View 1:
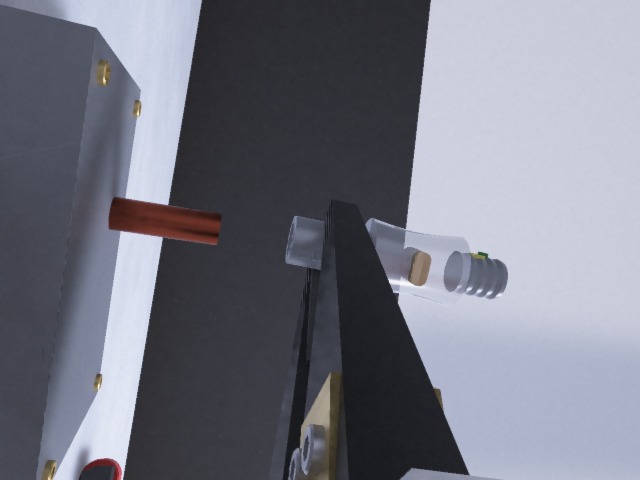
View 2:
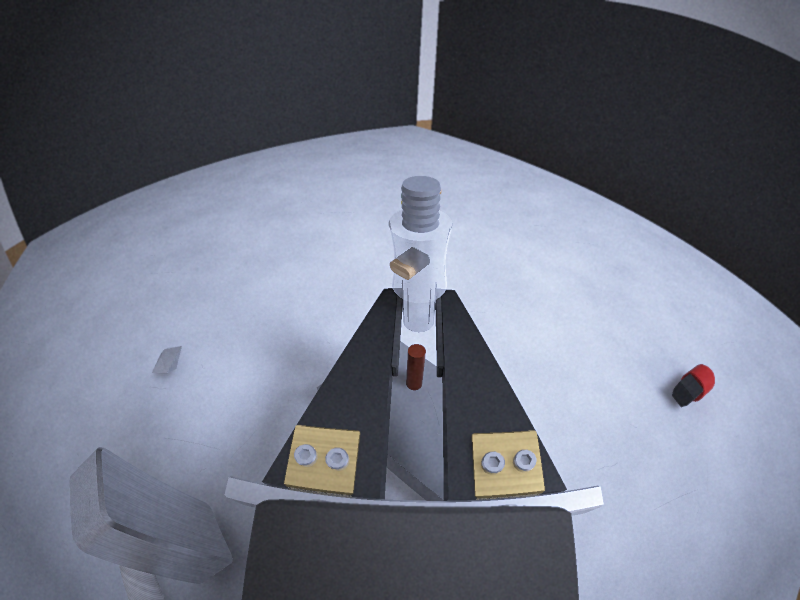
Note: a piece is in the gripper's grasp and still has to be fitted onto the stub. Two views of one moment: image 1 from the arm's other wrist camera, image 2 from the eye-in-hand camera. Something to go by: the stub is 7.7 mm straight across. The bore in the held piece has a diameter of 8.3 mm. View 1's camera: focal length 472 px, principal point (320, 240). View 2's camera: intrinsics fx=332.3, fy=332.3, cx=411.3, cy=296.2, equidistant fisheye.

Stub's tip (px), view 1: (219, 229)
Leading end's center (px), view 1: (290, 239)
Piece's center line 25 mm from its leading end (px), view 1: (385, 257)
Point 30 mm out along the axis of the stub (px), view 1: (337, 247)
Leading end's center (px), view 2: (418, 320)
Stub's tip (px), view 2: (416, 350)
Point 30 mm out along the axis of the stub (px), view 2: (421, 295)
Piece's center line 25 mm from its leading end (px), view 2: (419, 270)
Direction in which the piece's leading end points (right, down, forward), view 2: [0.00, 0.70, 0.71]
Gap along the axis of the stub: 18 mm
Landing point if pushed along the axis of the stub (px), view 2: (416, 350)
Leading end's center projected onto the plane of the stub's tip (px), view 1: (219, 228)
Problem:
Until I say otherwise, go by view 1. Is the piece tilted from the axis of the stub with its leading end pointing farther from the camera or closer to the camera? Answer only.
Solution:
Farther
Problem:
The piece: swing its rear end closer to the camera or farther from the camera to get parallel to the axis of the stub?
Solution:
Farther
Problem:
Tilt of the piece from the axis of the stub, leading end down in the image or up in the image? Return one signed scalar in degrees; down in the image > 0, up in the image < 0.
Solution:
-2
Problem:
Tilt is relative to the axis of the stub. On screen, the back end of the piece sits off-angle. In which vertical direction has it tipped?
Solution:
Down
